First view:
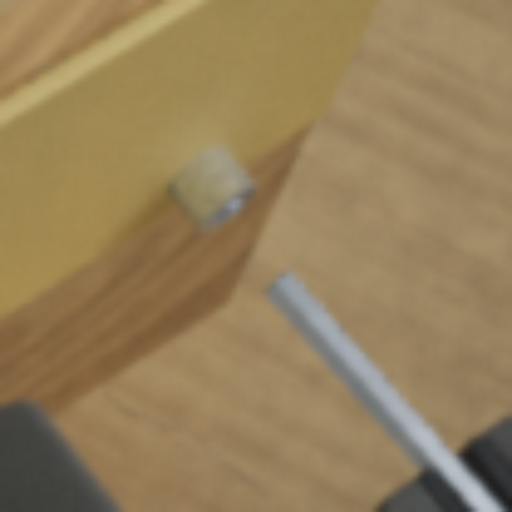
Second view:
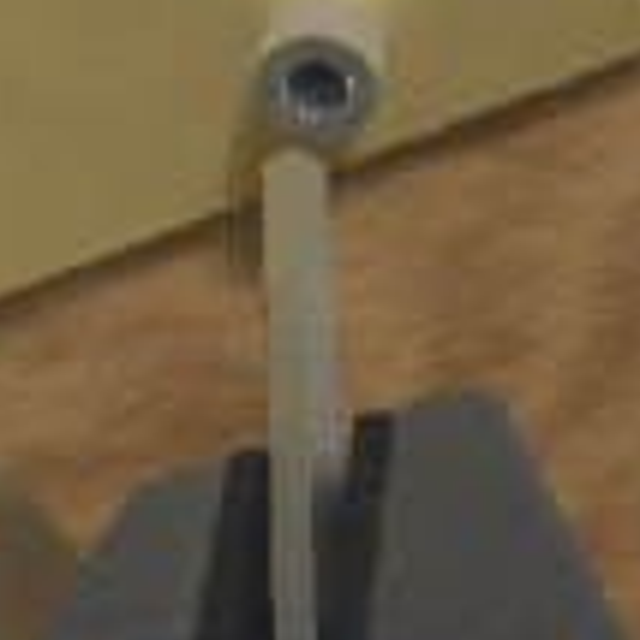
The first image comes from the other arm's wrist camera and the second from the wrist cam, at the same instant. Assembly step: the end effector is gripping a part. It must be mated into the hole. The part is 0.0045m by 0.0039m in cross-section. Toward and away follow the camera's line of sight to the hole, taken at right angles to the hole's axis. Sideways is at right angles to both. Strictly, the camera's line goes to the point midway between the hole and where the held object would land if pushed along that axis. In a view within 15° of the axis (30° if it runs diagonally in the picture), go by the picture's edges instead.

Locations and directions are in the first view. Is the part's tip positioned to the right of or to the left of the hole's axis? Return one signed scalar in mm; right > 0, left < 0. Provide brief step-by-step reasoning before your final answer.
Tip at (276, 281), hole at (227, 210)
Gap along the axis ≈ 10.4 mm
Pushed straight in, it lands at (223, 212)
Its miss has a component of 5.1 px left
Scale that way ≈ 8.53 px/mm
Offset = 5.1 / 8.53 = 0.6 mm
=> -0.6

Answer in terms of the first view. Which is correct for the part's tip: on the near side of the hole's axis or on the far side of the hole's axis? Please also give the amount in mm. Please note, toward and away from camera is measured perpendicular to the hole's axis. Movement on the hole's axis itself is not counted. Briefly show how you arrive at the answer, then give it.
The first view: tip at (276, 281), hole at (227, 210)
The second view: tip at (293, 173), hole at (316, 90)
Let g be the gap along the axis, d the offset away from the first view's camera, and s the offset to the right in the first view
s ≈ -0.6 mm
In the first view it looks 10.1 mm out along the axis: 0.97 g + 0.24 d = 10.1
In the second view it looks -0.6 mm across the axis (right is positive): 0.86 d + 0.51 s = -0.6
Solving: g = 10.5 mm, d = -0.3 mm
=> 0.3 mm to the near side

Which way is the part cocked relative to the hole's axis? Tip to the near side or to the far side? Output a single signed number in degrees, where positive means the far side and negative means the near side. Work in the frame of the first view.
-6

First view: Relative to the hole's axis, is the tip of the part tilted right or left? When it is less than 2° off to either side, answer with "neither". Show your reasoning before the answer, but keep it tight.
Tip at (276, 281)
30 mm back along its center line: (447, 474)
If it were straight, that would be at (433, 484)
The difference has a component of 16.3 px right
At about 8.82 px/mm, that's 16.3 / 8.82 = 1.8 mm
Its rear end leans asin(1.8 / 30) = 3° that way, so its tip points left
=> left
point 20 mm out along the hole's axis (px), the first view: (329, 341)
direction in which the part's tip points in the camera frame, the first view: [-0.64, -0.76, 0.16]
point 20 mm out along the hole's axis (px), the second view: (287, 253)
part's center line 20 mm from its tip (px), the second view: (300, 362)
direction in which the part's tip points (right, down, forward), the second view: [-0.13, -0.63, 0.77]
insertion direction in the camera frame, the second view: [-0.01, -0.61, 0.79]
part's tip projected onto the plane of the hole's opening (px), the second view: (307, 93)
